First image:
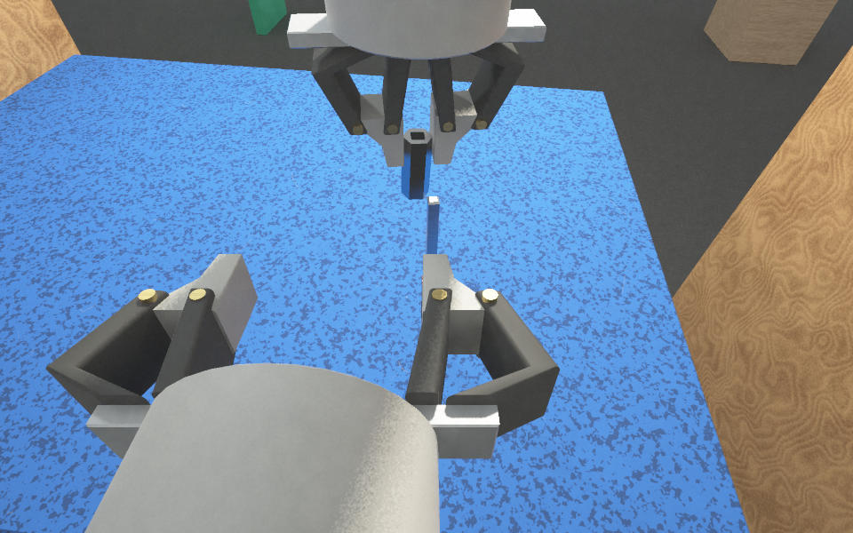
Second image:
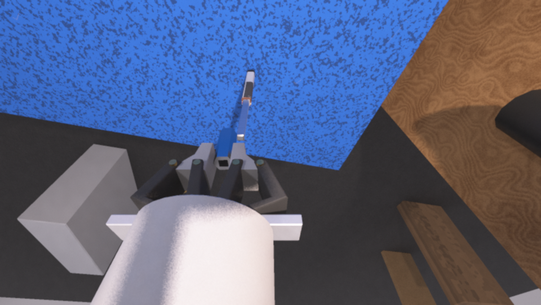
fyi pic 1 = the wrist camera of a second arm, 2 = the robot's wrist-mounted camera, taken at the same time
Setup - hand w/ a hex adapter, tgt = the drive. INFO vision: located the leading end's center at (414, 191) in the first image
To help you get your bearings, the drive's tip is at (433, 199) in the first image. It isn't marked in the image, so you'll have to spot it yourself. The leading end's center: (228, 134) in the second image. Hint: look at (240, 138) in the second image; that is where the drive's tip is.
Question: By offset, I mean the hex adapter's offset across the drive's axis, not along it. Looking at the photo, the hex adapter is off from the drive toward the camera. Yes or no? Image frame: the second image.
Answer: Yes
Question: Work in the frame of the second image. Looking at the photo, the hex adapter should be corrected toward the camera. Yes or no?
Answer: No
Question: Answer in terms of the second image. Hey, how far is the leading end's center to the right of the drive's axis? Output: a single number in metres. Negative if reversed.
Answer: -0.0106
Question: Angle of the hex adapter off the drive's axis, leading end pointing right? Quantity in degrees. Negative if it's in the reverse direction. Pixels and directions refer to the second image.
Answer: -3
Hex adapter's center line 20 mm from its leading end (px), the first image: (416, 161)
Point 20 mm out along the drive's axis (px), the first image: (434, 168)
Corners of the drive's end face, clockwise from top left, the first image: (428, 196), (437, 195), (438, 202), (429, 202)
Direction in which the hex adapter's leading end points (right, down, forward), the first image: [-0.06, 0.65, 0.76]
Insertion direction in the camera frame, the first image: [-0.02, 0.67, 0.74]
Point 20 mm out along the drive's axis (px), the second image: (237, 153)
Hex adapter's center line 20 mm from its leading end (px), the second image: (225, 149)
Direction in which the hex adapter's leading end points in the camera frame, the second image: [-0.04, -0.66, 0.75]
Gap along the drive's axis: 0.0012 m
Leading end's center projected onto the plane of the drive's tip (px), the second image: (228, 133)
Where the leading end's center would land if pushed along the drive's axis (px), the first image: (414, 193)
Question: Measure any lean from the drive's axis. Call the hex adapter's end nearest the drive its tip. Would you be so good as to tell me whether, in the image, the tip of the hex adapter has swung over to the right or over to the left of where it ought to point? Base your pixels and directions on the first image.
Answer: It has swung 2° over to the left.
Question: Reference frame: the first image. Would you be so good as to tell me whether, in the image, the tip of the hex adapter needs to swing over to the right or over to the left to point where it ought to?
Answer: It needs to swing 2° over to the right.
